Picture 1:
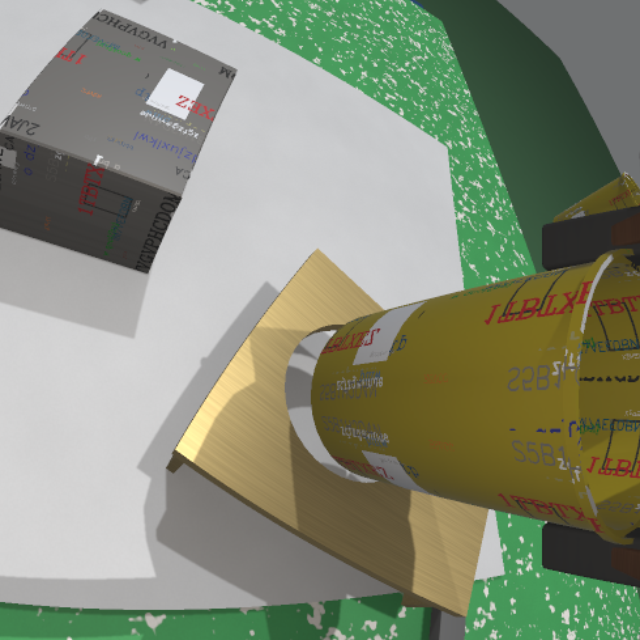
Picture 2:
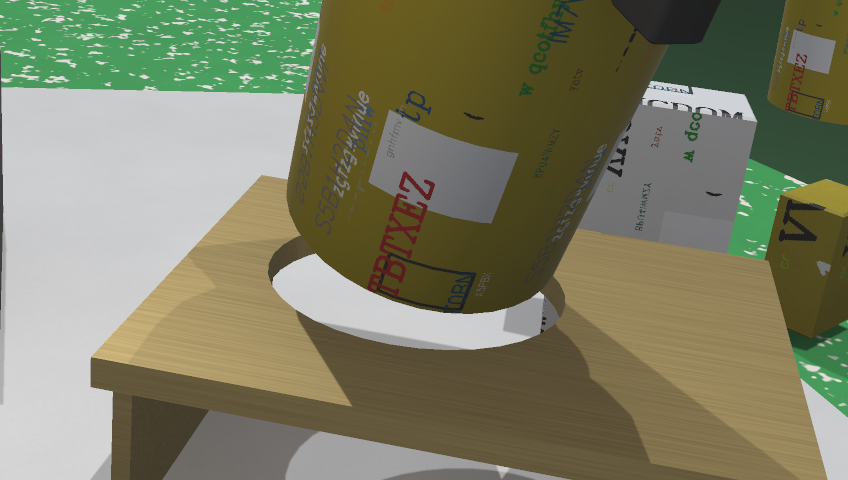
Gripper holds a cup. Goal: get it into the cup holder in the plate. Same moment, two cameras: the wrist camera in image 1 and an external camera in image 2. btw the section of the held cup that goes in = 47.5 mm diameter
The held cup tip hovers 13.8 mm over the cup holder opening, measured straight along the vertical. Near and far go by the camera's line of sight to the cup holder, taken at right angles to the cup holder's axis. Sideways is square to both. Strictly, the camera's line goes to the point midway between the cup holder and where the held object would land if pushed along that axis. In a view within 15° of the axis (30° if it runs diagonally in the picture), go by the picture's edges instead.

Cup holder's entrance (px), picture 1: (358, 400)
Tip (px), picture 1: (381, 396)
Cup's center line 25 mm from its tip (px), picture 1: (441, 396)
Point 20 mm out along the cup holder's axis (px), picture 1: (397, 378)
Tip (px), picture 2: (425, 214)
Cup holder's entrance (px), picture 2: (417, 279)
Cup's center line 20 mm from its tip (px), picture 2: (458, 118)
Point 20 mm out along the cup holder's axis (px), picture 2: (431, 172)
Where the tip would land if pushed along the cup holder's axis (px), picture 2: (416, 288)
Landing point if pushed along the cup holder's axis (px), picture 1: (355, 410)

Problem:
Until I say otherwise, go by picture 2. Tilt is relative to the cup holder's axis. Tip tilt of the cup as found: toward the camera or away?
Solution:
As found, the tip is tilted 16° away from the camera.

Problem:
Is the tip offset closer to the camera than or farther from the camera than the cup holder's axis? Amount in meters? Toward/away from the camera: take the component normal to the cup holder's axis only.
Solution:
0.0040 m closer

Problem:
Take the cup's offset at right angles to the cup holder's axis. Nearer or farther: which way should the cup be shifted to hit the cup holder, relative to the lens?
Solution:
Farther

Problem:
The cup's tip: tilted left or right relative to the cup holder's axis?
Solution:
Left

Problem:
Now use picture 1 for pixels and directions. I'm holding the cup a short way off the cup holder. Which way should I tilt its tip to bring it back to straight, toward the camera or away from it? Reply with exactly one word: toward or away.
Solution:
toward
